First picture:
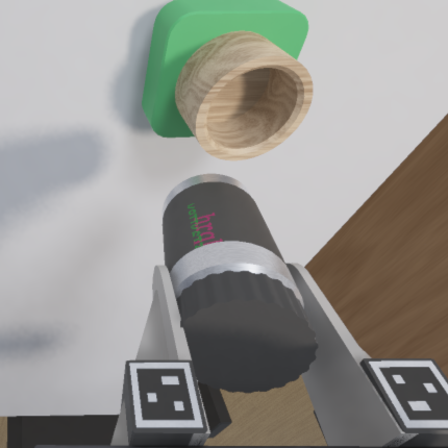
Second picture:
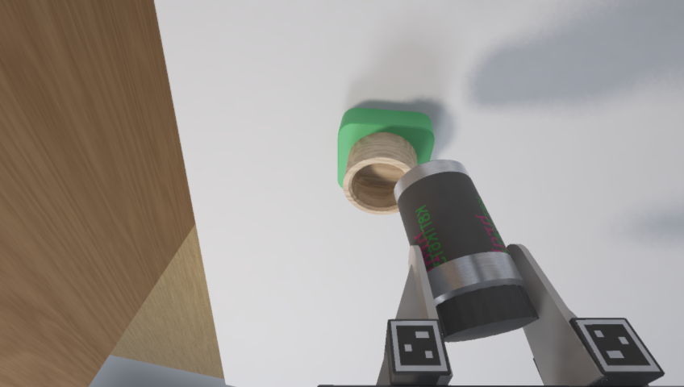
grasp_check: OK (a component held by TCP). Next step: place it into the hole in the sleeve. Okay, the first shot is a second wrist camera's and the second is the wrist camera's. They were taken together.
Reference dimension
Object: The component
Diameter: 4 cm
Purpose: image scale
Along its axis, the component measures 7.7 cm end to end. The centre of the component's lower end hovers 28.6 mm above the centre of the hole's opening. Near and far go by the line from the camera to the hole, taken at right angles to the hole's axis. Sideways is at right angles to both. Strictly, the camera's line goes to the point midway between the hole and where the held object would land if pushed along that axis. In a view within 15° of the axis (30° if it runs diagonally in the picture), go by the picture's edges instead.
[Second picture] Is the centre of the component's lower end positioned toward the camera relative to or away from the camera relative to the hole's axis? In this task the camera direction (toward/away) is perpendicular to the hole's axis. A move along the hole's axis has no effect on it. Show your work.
The second picture: leading end at (428, 181), hole at (380, 188)
The first picture: leading end at (206, 211), hole at (253, 113)
Let g be the gap along the axis, d the offset away from the second picture's camera, and s the offset to the right in the second picture
s ≈ 29.3 mm
In the second picture it looks -5.1 mm out along the axis: 0.66 g + 0.75 d - 0.08 s = -5.1
In the first picture it looks 21.2 mm out along the axis: 0.66 g - 0.57 d - 0.48 s = 21.2
Solving: g = 28.6 mm, d = -28.8 mm
Answer: Toward

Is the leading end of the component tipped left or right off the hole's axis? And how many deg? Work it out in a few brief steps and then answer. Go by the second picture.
Leading end at (428, 181)
50 mm back along its center line: (463, 267)
If it were straight, that would be at (438, 256)
The difference has a component of 27.8 px right
At about 2.38 px/mm, that's 27.8 / 2.38 = 11.7 mm
Its back end leans asin(11.7 / 50) = 14° that way, so its leading end points left
Answer: Left, 14 degrees

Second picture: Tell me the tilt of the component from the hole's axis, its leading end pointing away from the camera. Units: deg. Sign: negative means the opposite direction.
-14

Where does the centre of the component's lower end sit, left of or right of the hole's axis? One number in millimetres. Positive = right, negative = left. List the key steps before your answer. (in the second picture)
Leading end at (428, 181), hole at (380, 188)
Gap along the axis ≈ 28.6 mm
Pushed straight in, it lands at (424, 152)
Its miss has a component of 45.2 px right
Scale that way ≈ 1.54 px/mm
Offset = 45.2 / 1.54 = 29.4 mm
Answer: 29.4
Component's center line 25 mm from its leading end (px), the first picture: (215, 243)
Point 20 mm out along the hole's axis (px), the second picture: (379, 208)
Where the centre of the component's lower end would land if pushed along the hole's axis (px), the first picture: (186, 173)
